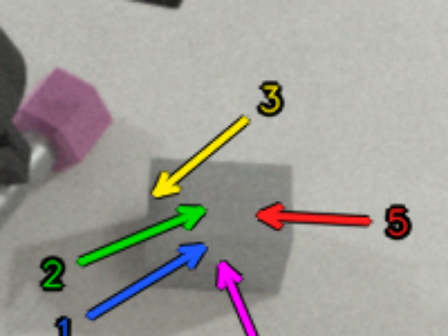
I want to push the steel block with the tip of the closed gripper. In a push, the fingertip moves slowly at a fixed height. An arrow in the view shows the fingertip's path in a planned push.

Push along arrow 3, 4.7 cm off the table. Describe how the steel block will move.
It slides, and turns counterclockwise by about 30° (seen from above).
